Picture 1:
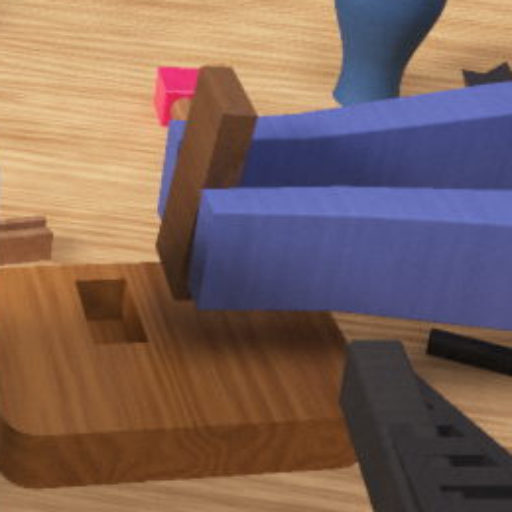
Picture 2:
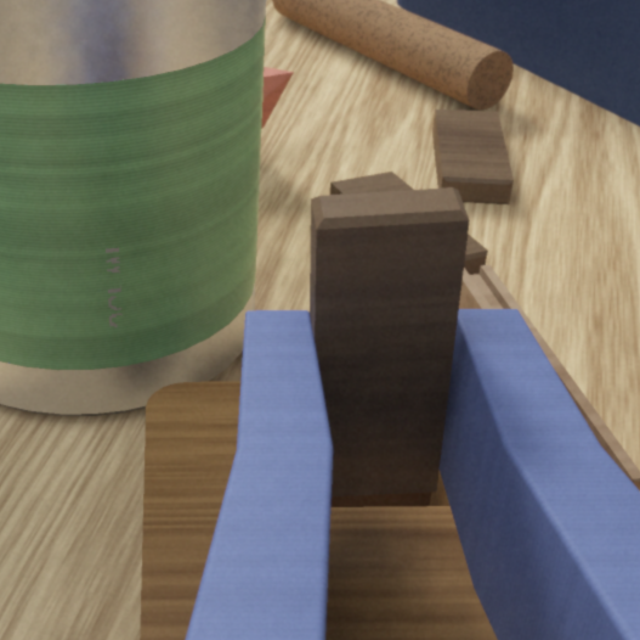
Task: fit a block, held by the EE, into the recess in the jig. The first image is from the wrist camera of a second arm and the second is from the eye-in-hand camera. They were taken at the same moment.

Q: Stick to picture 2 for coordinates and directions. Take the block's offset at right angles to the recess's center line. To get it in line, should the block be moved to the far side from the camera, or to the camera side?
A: To the far side from the camera, 12 mm.
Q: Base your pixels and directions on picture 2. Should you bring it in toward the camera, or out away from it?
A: Out away from it
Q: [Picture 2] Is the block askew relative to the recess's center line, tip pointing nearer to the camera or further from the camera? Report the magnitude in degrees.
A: 5° further
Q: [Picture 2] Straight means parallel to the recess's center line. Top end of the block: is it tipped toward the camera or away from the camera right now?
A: toward
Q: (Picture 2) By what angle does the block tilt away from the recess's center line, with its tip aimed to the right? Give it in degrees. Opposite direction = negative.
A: +2
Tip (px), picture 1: [178, 275]
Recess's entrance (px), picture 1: [110, 310]
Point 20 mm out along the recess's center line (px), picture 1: [120, 223]
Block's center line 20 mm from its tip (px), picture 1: [202, 188]
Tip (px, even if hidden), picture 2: [370, 482]
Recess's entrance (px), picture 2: [374, 481]
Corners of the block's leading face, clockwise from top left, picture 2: [314, 472], [422, 467], [428, 492], [317, 497]
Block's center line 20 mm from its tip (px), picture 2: [378, 360]
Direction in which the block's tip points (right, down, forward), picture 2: [0.08, 0.75, 0.65]
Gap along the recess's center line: 10 mm
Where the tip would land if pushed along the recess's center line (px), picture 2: [363, 538]
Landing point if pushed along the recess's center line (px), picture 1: [172, 318]
